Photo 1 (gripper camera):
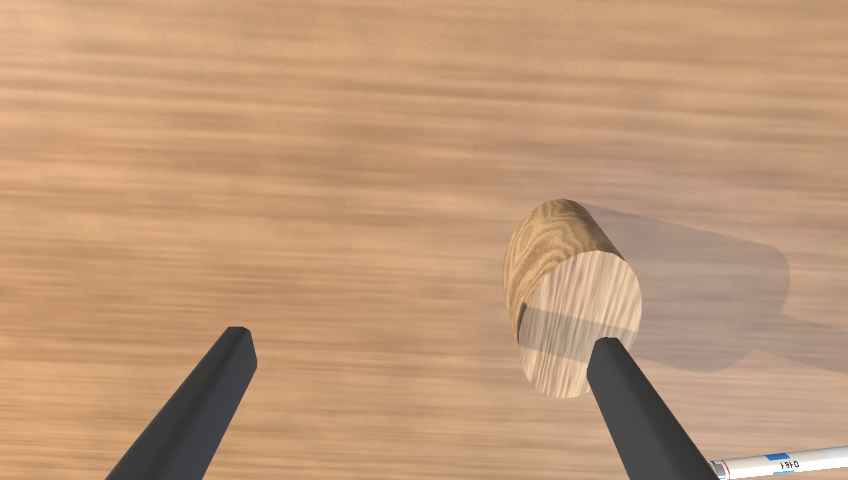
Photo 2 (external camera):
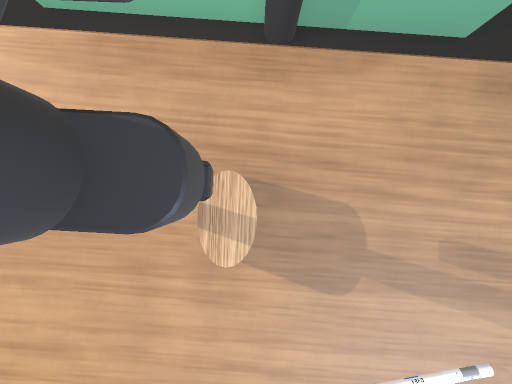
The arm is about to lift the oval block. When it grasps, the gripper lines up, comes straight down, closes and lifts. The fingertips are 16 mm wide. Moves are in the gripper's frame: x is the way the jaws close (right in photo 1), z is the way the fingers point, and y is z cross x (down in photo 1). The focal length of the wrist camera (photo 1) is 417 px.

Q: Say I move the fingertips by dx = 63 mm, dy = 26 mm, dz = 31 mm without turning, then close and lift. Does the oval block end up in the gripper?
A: No.

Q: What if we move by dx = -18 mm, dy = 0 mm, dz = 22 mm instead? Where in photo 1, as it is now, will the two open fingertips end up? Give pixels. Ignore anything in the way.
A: (222, 296) and (509, 305)

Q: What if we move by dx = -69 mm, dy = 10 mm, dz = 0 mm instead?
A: (18, 366) and (340, 376)
